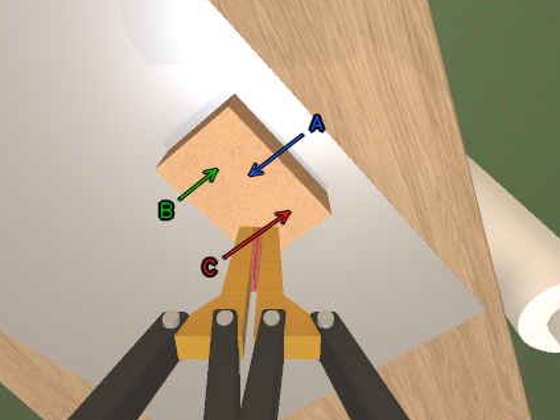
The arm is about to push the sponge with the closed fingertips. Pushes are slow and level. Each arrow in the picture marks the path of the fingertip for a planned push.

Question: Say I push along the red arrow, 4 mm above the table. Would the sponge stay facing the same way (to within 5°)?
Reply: No.
